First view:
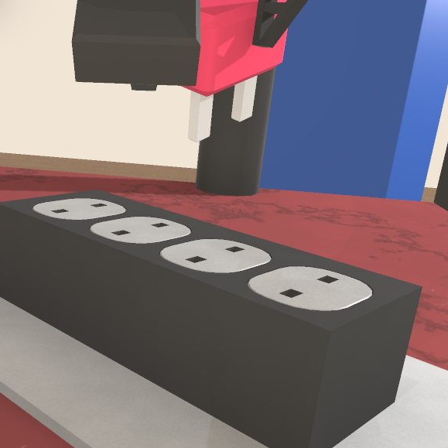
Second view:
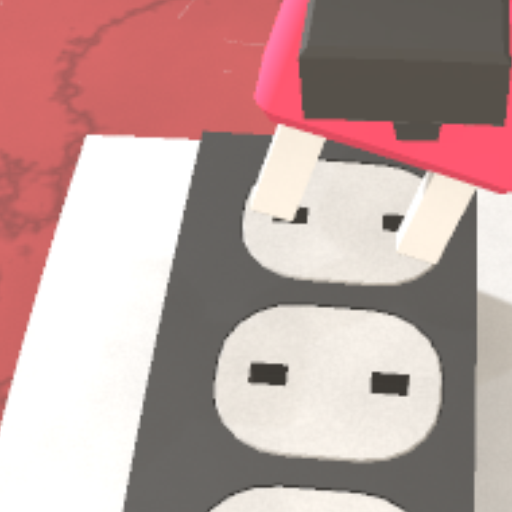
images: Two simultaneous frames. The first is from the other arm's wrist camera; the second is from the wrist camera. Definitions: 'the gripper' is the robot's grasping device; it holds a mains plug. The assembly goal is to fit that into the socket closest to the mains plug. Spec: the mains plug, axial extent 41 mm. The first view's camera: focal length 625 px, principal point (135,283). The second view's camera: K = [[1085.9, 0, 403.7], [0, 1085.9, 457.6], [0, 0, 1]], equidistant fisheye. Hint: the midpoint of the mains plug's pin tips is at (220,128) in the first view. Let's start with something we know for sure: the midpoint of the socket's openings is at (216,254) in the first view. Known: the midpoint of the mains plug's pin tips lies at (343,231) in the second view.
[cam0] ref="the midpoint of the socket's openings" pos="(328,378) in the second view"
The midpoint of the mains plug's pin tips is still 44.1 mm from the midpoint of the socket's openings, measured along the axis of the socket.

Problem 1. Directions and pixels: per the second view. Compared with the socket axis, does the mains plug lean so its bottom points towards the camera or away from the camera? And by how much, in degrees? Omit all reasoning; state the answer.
towards, 12°
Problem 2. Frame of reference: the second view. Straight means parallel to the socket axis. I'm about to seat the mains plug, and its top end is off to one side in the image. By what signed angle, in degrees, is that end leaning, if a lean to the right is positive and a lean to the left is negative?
17°
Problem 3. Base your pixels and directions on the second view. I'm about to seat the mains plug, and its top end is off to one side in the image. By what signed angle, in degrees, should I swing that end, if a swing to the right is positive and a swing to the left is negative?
-17°
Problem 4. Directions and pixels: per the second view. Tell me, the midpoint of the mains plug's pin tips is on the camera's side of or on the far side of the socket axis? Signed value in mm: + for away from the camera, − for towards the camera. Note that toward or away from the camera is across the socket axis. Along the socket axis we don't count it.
-3.4
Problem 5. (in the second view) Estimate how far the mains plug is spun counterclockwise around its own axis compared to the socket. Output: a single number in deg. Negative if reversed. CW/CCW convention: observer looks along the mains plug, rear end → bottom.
0
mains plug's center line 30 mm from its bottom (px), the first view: (229,37)
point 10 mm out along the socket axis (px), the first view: (219,227)
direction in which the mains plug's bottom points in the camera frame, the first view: [-0.01, 0.76, 0.65]
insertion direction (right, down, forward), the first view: [-0.07, 0.93, 0.35]
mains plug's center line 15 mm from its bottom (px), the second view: (380,149)
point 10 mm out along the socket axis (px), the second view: (330,346)
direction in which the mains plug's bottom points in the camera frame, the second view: [-0.37, 0.62, 0.70]
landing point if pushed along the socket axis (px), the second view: (334,394)
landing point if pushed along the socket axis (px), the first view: (206,252)
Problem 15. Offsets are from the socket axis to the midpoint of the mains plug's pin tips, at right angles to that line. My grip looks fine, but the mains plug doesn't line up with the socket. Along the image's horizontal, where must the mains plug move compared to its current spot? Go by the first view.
To the right of it.
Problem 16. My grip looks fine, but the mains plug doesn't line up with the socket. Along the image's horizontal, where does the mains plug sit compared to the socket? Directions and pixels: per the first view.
To the left of it.
